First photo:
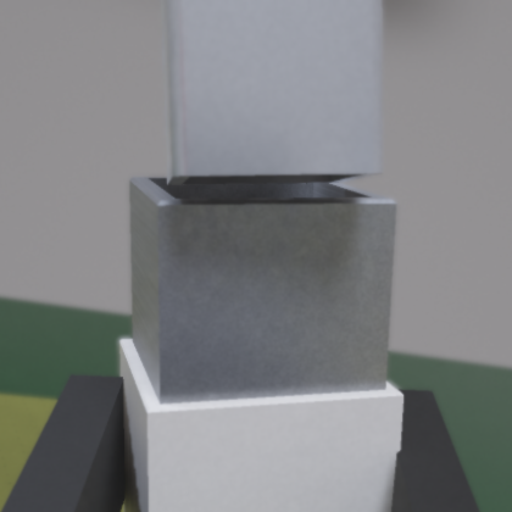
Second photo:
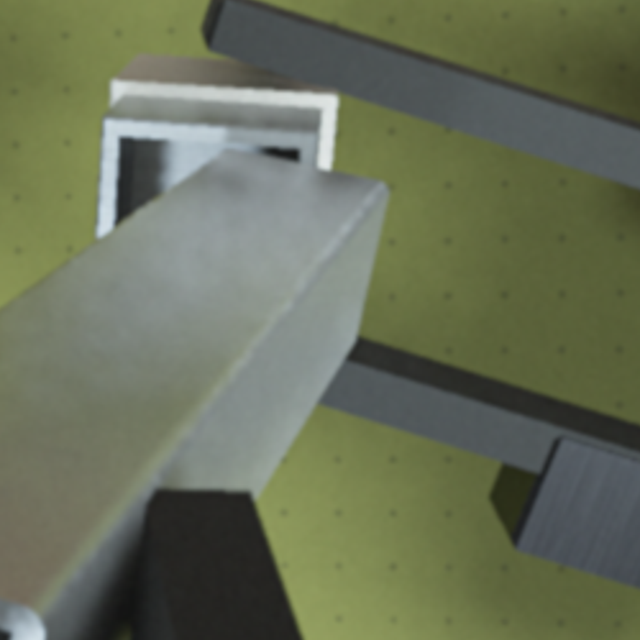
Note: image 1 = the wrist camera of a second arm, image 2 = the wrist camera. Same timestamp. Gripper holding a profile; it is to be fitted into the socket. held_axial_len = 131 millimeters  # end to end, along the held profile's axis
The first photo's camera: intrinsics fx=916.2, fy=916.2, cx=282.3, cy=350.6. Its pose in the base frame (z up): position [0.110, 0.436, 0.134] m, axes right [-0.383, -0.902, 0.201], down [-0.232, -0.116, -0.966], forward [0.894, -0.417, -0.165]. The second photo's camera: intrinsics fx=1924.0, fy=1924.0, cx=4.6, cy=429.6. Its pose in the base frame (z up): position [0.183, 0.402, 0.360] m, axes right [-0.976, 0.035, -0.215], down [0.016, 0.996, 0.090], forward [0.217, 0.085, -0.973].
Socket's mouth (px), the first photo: [252, 187]
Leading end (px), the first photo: [267, 179]
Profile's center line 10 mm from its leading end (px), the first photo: [264, 79]
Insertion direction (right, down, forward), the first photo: [-0.03, 0.96, 0.27]
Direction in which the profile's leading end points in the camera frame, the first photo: [0.02, 0.99, 0.14]
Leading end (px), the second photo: [286, 248]
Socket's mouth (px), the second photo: [202, 231]
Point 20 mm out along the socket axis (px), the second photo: [188, 267]
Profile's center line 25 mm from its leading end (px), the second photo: [242, 295]
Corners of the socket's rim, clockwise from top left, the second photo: [118, 135], [301, 148], [285, 326], [107, 311]
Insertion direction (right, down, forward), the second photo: [0.17, -0.29, 0.94]
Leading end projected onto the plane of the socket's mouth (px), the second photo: [287, 245]
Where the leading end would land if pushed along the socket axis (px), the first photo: [266, 197]
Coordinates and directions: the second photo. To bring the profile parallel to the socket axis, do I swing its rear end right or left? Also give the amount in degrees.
8.4 degrees right
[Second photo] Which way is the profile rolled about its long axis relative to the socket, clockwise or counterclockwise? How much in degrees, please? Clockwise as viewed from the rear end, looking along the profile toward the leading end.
6.8 degrees clockwise
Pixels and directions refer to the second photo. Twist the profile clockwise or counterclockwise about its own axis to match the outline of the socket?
Counterclockwise
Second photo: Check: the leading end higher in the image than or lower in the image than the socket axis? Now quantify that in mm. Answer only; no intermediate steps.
1.3 mm lower
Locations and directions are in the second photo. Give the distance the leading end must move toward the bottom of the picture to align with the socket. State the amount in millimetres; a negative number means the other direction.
-1.3
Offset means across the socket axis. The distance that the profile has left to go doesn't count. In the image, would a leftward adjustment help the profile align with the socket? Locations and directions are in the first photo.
Yes
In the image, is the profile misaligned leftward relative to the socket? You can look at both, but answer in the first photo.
No
